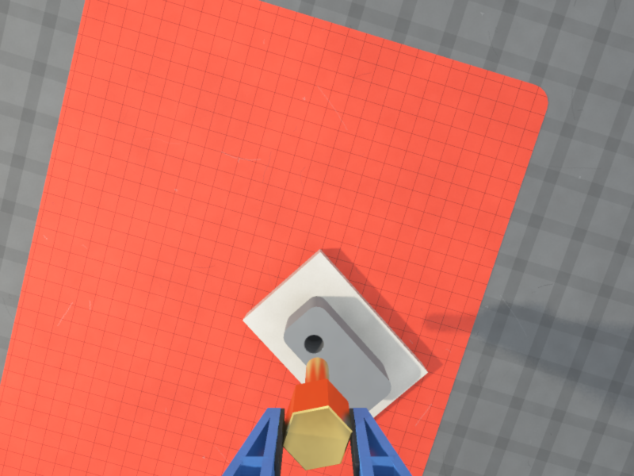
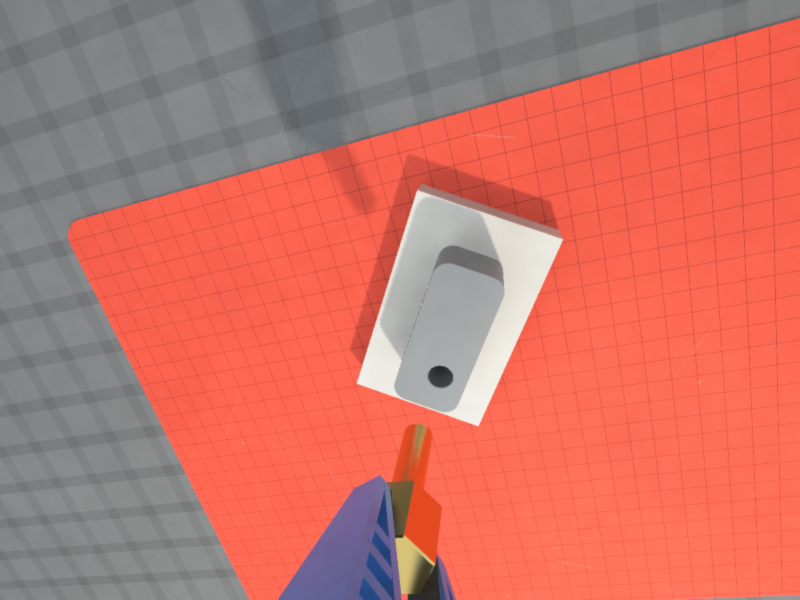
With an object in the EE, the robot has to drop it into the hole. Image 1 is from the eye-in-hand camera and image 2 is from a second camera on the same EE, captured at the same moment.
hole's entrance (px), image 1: (314, 344)
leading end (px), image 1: (317, 368)
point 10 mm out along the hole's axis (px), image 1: (313, 351)
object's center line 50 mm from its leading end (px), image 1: (317, 429)
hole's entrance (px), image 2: (440, 377)
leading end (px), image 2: (418, 435)
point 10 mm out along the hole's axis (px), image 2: (438, 389)
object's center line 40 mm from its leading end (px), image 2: (400, 521)
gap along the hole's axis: 41 mm
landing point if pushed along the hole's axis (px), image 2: (430, 376)
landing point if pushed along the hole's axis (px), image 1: (317, 337)
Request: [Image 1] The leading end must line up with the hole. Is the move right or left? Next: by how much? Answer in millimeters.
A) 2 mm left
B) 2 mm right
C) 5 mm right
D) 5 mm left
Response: A
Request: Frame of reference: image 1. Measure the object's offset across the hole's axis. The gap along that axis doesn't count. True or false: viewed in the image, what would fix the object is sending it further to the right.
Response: False
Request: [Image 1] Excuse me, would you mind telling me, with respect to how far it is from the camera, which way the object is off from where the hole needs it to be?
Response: Too near the camera
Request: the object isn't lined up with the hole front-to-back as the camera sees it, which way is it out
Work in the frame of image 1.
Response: forward, toward the camera
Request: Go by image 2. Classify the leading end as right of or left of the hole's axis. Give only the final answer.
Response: left
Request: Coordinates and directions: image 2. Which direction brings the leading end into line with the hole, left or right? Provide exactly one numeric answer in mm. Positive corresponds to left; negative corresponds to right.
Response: -4
